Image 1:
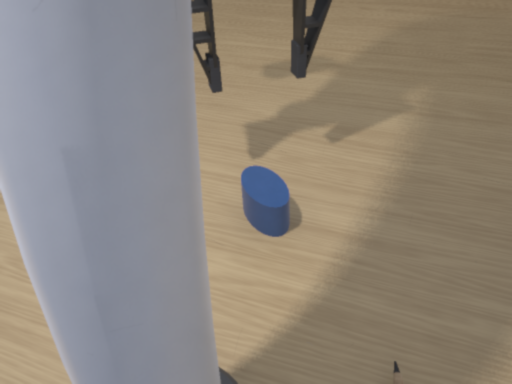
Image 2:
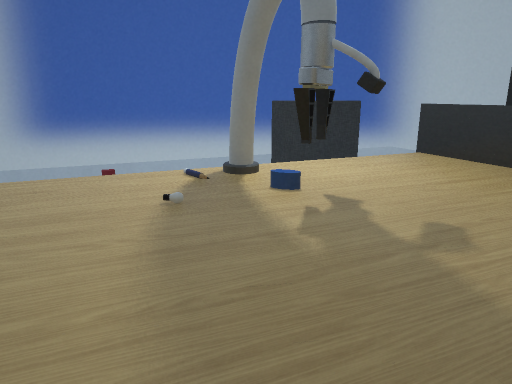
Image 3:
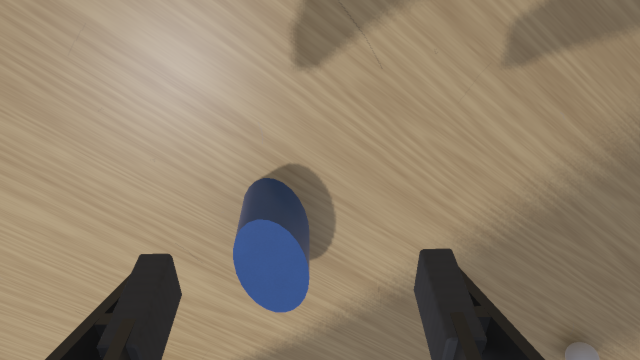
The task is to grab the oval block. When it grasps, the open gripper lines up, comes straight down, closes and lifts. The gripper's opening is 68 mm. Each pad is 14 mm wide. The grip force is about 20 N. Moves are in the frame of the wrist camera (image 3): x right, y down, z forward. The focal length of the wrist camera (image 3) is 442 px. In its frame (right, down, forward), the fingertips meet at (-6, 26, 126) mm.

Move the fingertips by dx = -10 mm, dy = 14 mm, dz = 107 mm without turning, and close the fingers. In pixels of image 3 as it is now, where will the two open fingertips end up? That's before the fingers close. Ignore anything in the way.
(223, 258) and (353, 256)

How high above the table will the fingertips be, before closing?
19 mm

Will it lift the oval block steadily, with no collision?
Yes.

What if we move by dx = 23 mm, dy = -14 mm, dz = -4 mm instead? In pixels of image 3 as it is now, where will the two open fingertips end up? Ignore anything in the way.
(256, 225) and (502, 221)

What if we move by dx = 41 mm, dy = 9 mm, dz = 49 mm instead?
(322, 272) and (493, 269)

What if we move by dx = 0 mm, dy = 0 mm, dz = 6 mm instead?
(184, 270) and (411, 266)
